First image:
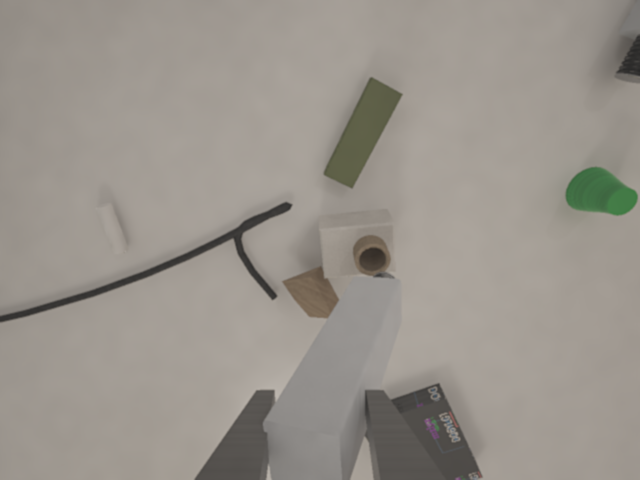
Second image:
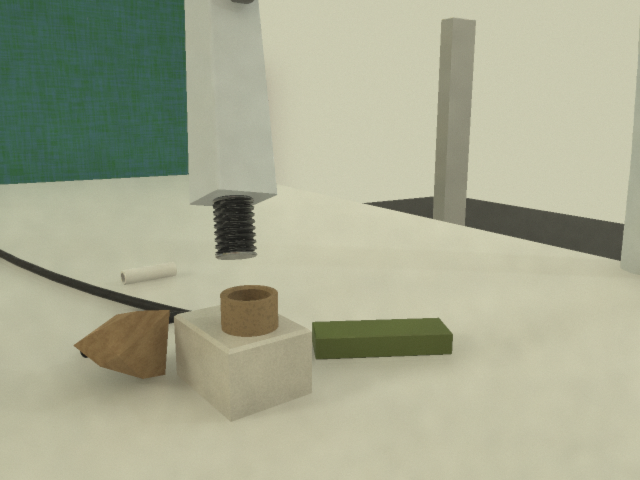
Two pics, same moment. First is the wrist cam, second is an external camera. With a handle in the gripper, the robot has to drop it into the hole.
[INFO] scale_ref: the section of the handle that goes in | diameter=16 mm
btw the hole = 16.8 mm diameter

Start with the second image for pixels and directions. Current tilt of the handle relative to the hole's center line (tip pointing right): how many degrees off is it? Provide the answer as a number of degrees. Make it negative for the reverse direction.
2
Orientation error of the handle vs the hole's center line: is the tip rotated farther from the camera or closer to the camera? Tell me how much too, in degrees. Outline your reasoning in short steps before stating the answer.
If it were straight, the handle would be seen about 76° from end-on
It's seen about 97° from end-on
Its rear end leans 97 - 76 = 21° farther from the camera, so its tip points closer to the camera
Answer: 21 degrees closer
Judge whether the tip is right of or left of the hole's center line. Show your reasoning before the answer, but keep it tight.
Tip at (236, 257), hole at (249, 293)
Gap along the axis ≈ 16.4 mm
Pushed straight in, it lands at (237, 299)
Its miss has a component of 11.5 px left
Scale that way ≈ 2.63 px/mm
Offset = 11.5 / 2.63 = 4.4 mm
Answer: left
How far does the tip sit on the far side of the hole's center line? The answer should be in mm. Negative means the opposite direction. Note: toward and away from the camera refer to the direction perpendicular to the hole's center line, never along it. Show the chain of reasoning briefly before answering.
The second image: tip at (236, 257), hole at (249, 293)
The first image: tip at (384, 283), hole at (372, 260)
Let g be the gap along the axis, d the offset away from the second image's camera, and s the offset to the right in the second image
s ≈ -4.4 mm
In the second image it looks 13.4 mm out along the axis: 0.95 g + 0.3 d = 13.4
In the first image it looks 2.6 mm across the axis (right is positive): -0.75 d + 0.66 s = 2.6
Solving: g = 16.4 mm, d = -7.3 mm
Answer: -7.3
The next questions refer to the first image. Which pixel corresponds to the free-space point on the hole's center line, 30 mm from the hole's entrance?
(380, 285)
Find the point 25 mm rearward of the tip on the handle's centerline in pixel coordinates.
(375, 302)
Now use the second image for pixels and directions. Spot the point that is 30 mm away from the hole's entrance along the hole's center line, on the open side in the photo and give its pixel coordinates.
(247, 217)
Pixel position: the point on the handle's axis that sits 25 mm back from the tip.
(232, 191)
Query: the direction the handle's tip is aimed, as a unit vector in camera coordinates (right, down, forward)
[0.08, 0.98, -0.15]
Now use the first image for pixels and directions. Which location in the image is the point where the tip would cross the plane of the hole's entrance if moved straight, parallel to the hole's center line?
(380, 270)
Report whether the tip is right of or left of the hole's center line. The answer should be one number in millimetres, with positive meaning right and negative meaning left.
2.5
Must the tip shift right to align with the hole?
no
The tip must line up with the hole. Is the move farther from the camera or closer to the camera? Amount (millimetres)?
8.2 mm closer
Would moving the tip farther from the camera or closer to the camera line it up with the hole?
closer
